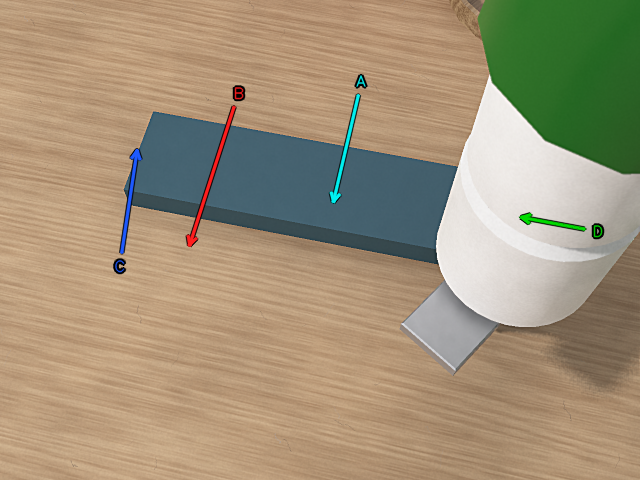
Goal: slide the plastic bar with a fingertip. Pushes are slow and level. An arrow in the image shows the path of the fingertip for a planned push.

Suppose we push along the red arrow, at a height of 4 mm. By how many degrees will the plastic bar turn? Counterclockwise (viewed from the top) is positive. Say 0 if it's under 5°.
34
